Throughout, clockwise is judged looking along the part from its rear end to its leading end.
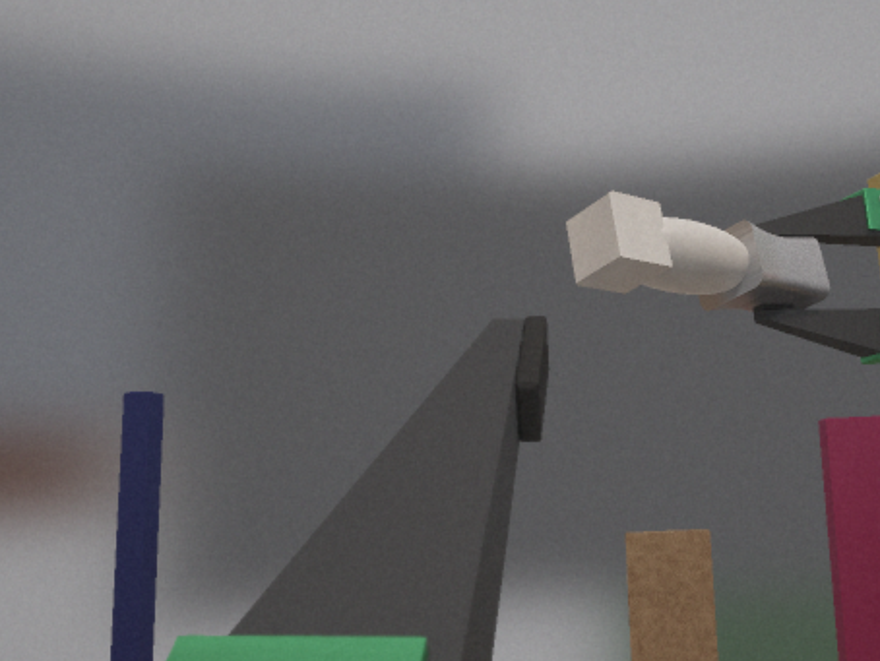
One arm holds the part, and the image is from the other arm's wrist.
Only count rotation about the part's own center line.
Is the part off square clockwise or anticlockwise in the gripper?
Clockwise
